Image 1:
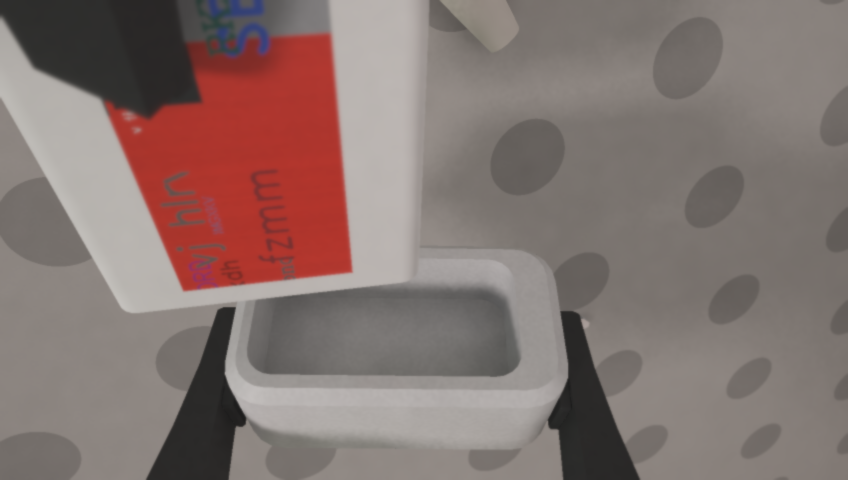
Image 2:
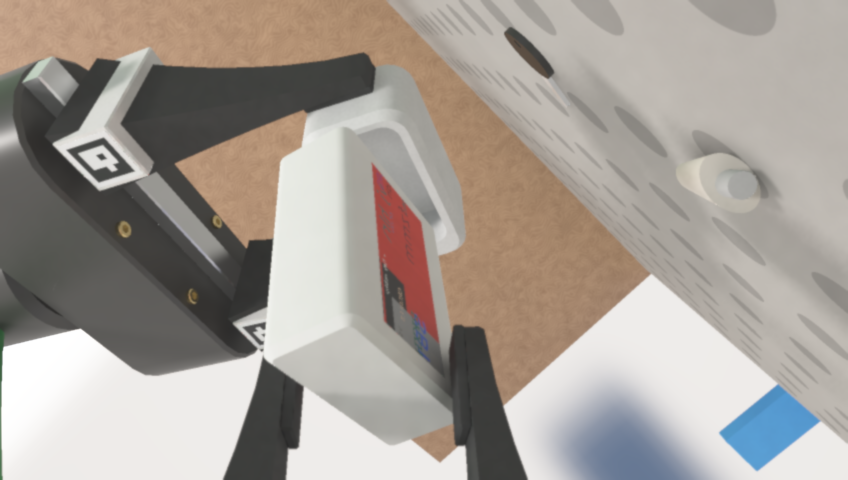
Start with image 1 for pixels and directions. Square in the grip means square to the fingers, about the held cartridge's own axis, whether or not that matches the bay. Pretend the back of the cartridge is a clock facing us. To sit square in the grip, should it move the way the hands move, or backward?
It should move the way the hands move, 32°.
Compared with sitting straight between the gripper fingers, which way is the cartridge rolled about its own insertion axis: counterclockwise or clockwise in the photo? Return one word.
counterclockwise
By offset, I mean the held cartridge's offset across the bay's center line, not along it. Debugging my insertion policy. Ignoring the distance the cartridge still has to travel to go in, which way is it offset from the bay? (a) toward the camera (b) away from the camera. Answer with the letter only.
b
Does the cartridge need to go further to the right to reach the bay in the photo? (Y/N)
Y
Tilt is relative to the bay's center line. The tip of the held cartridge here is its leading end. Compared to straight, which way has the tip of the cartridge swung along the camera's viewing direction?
Toward the camera
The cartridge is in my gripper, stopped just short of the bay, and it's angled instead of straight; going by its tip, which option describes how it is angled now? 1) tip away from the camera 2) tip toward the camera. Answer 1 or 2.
2
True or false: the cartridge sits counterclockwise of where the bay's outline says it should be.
True.
